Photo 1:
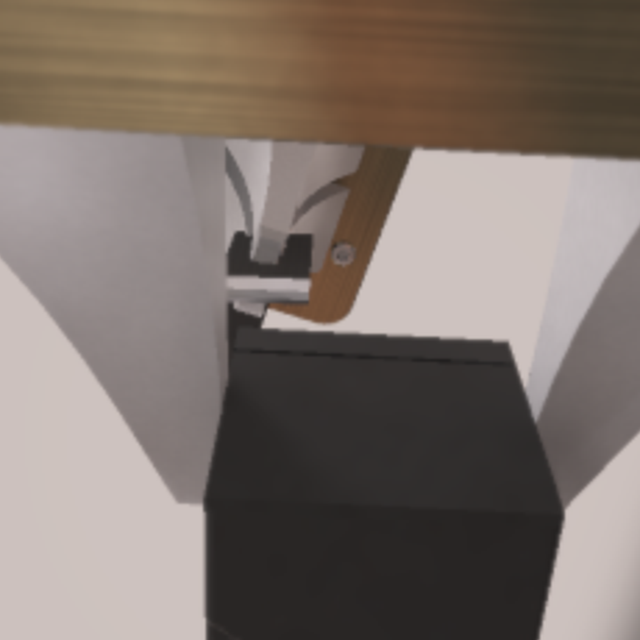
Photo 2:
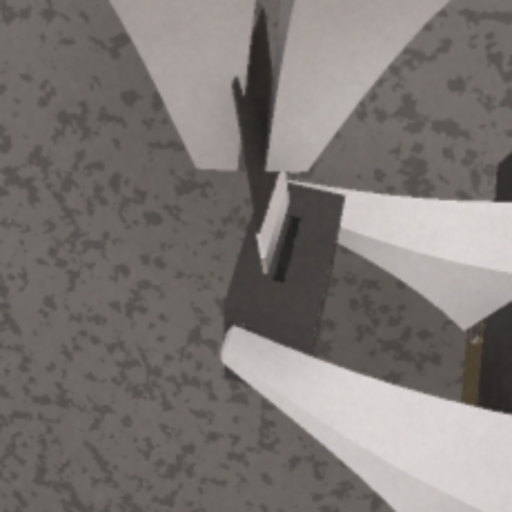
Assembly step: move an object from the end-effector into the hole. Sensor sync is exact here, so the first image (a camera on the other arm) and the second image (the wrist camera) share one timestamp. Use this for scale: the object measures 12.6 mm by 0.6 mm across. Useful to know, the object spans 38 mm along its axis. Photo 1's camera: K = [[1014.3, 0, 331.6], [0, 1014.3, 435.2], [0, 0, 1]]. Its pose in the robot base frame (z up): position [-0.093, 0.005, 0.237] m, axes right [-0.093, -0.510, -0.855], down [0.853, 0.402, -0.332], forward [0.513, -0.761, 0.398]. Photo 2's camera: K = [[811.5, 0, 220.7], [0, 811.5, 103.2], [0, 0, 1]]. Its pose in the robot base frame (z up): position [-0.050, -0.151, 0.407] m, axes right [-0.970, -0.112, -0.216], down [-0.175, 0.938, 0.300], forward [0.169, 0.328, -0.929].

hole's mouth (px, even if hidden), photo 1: [368, 401]
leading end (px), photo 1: [258, 300]
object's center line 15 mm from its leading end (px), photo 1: [265, 270]
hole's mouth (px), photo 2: [287, 247]
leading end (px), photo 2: [276, 236]
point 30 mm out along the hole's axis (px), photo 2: [297, 143]
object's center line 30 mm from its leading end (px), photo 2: [256, 95]
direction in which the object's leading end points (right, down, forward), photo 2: [0.13, 0.68, 0.72]
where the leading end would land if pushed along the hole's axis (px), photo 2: [270, 314]
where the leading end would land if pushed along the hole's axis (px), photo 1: [243, 392]

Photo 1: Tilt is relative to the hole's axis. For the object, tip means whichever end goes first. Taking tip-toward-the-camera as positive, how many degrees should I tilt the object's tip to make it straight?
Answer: -7.1 degrees

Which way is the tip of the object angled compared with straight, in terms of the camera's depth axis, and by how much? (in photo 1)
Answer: Toward the camera, 7.1°

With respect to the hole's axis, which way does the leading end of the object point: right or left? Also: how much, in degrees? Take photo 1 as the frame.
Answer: 0.0°

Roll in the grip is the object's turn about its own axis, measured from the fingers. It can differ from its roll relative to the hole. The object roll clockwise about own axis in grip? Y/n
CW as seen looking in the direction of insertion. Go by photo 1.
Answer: yes

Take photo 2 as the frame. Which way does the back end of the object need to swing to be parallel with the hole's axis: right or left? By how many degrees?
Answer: right, 7.0°

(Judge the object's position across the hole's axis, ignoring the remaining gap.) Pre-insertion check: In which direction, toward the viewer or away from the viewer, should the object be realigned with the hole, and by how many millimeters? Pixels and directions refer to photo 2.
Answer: Away from the viewer, 13.2 mm

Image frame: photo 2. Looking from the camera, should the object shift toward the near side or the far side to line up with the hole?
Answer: Far side
